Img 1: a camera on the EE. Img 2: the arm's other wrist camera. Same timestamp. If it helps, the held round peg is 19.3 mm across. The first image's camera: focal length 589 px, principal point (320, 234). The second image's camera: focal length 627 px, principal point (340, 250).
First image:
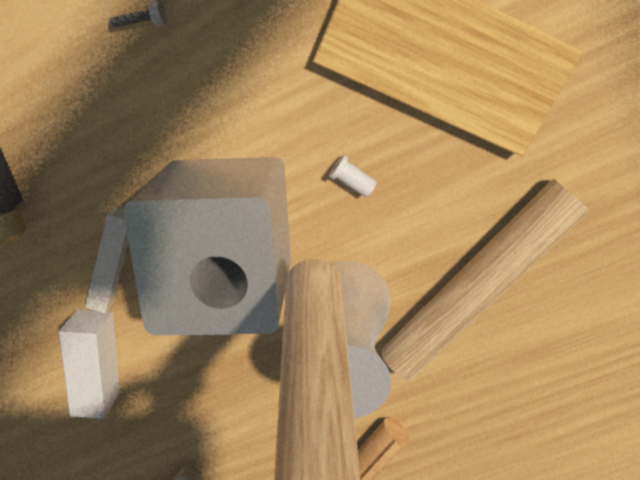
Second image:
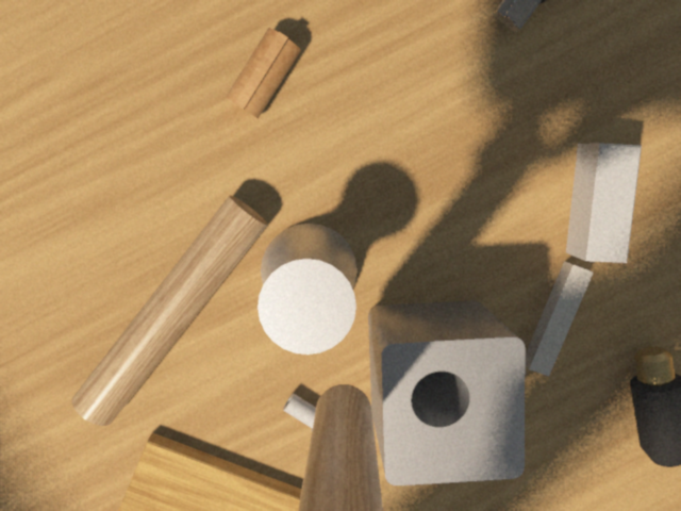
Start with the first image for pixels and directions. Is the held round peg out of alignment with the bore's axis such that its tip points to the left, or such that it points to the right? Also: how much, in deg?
5 deg left
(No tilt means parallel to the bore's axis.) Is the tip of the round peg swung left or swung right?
It's swung left.
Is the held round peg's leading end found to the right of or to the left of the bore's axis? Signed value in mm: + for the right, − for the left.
32.2
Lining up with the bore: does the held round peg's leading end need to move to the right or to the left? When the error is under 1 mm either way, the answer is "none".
Left
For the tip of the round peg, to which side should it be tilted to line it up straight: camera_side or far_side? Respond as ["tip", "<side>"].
["tip", "far_side"]
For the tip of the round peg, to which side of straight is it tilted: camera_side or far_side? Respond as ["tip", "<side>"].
["tip", "camera_side"]
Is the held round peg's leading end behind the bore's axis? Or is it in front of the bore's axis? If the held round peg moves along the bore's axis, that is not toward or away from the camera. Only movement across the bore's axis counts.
In front
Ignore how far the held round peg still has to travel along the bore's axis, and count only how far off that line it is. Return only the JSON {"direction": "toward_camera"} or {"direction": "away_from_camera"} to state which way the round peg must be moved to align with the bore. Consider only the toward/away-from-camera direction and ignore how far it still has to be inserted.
{"direction": "away_from_camera"}
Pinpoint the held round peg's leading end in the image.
(313, 282)
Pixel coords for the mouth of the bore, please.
(218, 283)
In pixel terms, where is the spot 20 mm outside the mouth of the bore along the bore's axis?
(206, 310)
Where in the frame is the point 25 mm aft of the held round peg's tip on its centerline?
(314, 326)
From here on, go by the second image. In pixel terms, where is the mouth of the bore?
(440, 399)
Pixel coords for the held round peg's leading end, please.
(343, 411)
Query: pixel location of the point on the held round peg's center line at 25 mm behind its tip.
(343, 437)
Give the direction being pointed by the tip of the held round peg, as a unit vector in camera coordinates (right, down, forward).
[0.01, -0.06, 1.00]
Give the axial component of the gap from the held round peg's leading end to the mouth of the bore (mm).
3.4
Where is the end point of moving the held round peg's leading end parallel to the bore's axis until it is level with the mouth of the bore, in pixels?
(343, 407)
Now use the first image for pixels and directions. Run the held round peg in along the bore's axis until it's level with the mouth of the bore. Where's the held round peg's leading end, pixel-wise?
(314, 278)
